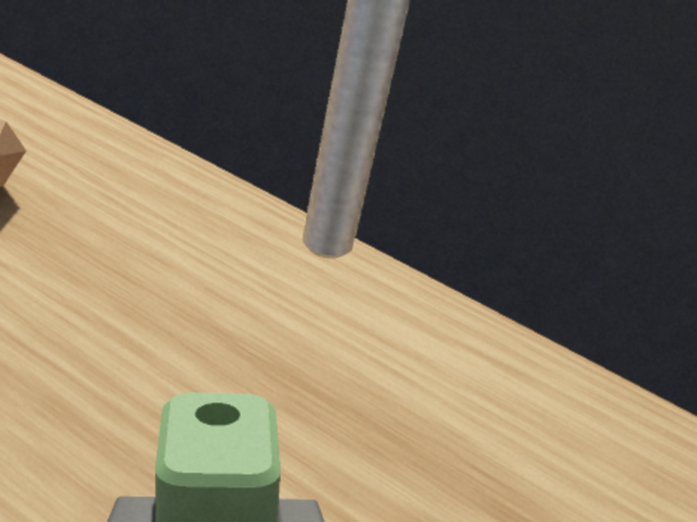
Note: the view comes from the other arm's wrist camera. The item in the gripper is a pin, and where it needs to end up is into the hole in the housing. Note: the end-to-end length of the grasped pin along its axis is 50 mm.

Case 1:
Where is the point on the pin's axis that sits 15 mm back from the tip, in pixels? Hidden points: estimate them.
(355, 111)
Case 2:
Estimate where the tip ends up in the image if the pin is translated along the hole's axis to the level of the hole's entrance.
(309, 448)
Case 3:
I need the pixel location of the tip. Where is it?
(326, 249)
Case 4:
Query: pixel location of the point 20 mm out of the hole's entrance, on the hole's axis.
(220, 268)
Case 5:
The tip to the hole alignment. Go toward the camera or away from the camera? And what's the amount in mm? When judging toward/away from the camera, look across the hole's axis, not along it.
7.1 mm away
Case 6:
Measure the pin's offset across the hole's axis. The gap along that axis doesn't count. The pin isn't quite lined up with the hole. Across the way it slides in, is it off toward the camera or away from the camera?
toward
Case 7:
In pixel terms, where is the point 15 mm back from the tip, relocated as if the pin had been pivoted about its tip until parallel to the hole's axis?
(338, 104)
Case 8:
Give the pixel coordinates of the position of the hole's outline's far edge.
(219, 402)
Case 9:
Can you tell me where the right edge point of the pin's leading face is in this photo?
(343, 252)
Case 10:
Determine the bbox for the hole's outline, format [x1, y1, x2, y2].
[195, 402, 240, 426]
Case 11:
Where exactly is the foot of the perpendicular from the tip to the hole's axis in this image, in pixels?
(221, 222)
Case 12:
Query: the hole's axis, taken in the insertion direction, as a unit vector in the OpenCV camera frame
[-0.04, 0.84, 0.54]
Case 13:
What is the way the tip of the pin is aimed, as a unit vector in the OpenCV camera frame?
[-0.14, 0.77, 0.63]
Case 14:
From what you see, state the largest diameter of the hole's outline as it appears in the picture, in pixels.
45
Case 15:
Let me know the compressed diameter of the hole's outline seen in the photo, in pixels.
23
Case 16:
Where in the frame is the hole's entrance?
(217, 414)
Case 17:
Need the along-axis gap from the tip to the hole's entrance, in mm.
25.5
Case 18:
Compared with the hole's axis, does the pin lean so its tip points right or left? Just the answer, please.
left
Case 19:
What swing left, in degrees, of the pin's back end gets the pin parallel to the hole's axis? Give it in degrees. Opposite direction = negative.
6
